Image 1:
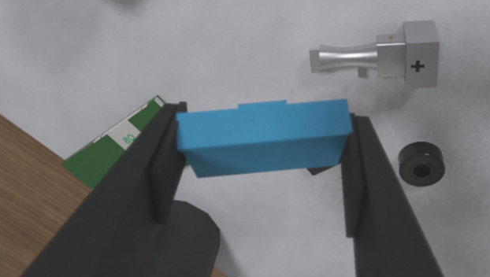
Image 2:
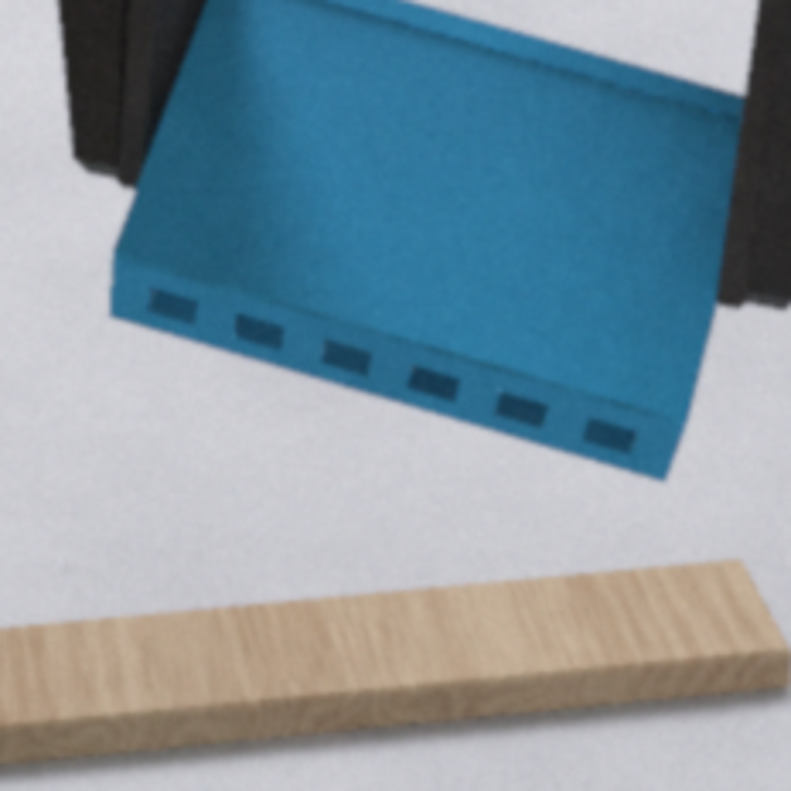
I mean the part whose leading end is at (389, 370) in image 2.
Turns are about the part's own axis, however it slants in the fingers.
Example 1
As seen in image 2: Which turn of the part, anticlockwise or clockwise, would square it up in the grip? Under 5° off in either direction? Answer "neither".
anticlockwise
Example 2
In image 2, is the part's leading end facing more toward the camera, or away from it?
toward
